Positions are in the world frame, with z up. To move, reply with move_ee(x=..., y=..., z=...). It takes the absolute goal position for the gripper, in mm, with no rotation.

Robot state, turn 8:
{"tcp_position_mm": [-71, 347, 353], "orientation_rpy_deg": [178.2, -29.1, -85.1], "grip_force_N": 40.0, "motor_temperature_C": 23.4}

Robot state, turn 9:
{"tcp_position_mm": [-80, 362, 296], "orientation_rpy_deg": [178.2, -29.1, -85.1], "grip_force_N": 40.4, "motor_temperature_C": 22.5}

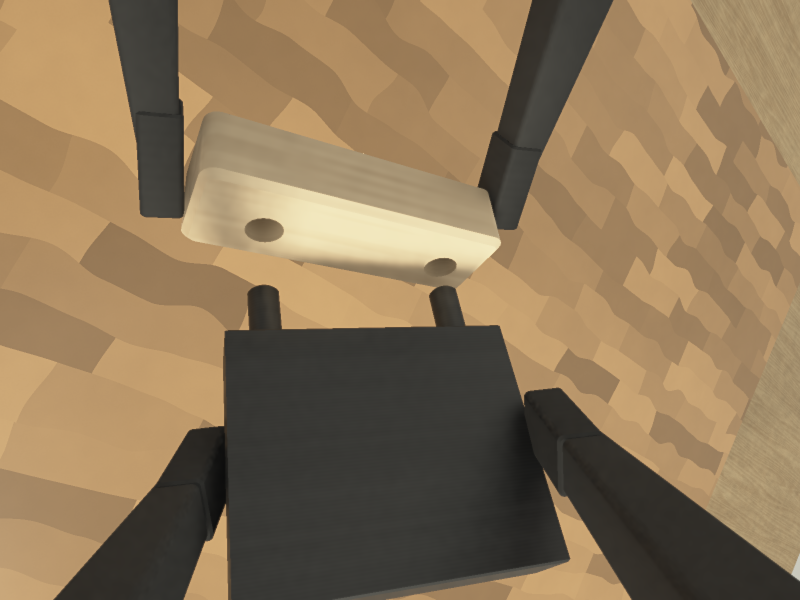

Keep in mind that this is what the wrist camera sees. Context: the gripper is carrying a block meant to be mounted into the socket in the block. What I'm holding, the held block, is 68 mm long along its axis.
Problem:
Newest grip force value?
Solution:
40.4 N
